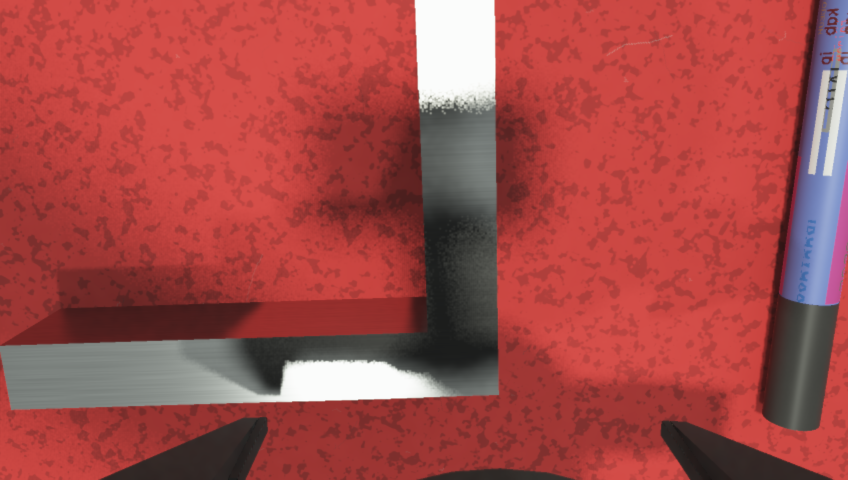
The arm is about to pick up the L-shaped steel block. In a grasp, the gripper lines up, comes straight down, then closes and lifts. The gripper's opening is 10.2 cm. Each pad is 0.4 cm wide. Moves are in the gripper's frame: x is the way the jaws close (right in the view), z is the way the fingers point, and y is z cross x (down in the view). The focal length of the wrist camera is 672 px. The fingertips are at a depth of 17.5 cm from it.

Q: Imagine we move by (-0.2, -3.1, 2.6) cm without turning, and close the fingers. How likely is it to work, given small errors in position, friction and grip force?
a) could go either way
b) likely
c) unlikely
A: a
